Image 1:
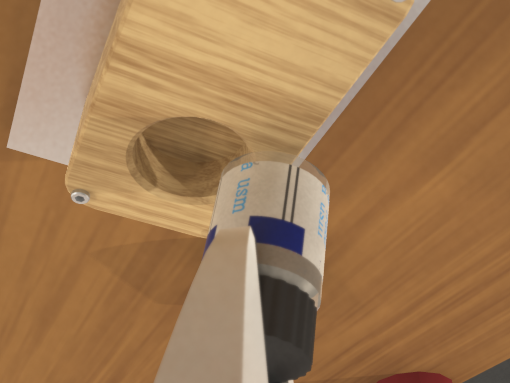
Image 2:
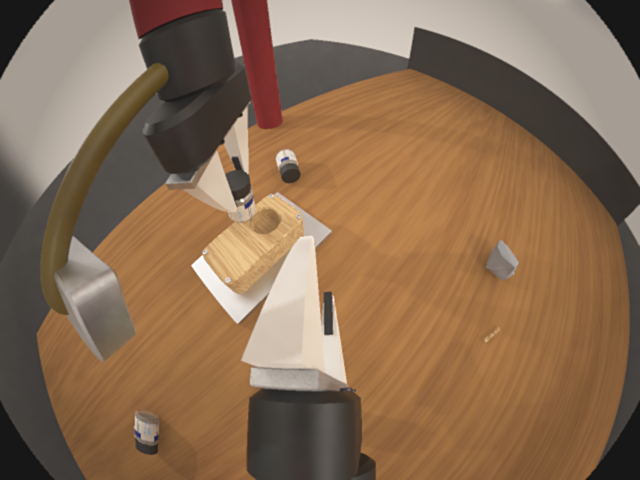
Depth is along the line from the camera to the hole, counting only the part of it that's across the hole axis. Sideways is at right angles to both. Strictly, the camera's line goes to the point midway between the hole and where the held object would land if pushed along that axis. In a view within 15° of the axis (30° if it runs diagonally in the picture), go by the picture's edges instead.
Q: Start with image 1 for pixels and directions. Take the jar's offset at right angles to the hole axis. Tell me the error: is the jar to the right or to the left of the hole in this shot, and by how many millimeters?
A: To the right, 21 millimeters
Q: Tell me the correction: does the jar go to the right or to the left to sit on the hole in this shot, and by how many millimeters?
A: To the left, 21 millimeters
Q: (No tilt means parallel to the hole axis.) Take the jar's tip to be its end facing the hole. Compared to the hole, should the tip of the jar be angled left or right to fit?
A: Left.
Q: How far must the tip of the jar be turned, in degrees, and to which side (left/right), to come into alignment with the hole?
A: 7.9 degrees, left
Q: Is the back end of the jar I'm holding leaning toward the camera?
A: No.
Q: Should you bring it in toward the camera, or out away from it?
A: Out away from it
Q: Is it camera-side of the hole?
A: Yes.
